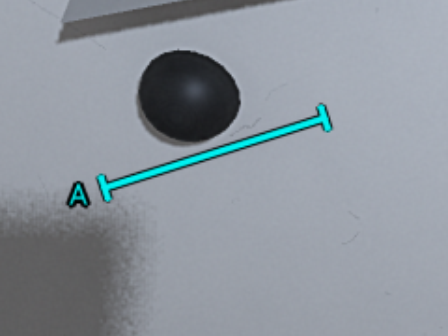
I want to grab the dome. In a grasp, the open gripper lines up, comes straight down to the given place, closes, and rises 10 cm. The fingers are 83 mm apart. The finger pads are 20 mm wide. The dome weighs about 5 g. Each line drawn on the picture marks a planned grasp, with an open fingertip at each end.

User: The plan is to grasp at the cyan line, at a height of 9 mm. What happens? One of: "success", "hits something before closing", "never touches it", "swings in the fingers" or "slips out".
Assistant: slips out
